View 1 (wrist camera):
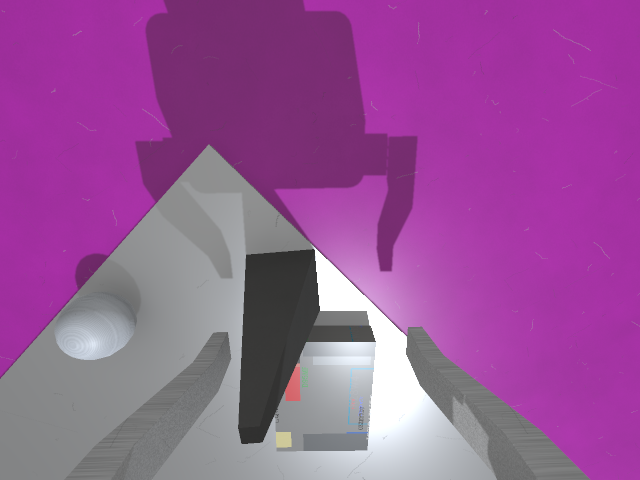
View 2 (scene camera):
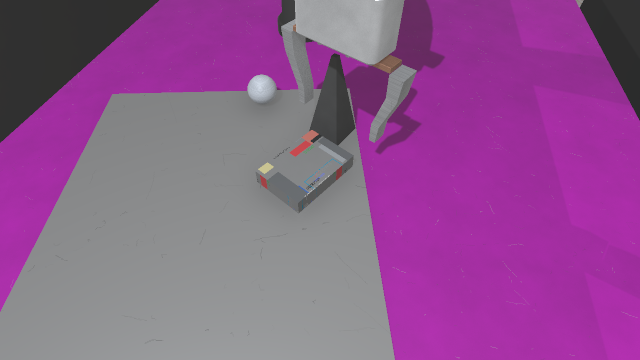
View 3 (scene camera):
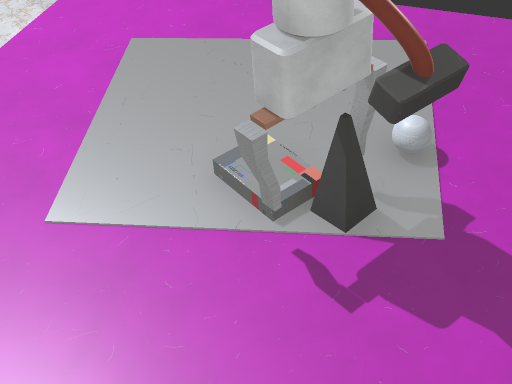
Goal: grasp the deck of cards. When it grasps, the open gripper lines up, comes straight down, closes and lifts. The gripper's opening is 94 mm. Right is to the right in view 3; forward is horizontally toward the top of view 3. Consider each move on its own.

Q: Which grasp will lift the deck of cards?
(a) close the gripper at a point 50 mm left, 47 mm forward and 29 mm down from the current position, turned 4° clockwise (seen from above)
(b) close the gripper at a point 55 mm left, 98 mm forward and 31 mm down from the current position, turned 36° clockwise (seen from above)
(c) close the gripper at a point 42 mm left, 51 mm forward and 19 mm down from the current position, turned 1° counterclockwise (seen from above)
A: (a)

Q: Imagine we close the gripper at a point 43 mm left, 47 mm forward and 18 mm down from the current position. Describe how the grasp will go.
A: The fingers miss it, and close on air.

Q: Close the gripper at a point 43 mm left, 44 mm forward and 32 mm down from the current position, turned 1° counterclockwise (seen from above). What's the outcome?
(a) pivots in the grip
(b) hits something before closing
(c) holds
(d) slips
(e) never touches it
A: c

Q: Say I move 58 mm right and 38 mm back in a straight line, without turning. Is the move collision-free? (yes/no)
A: yes

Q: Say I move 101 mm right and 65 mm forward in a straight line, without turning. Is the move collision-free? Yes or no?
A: No

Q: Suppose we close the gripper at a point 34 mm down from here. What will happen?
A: The body of the gripper hits the plastic pyramid on the way in.
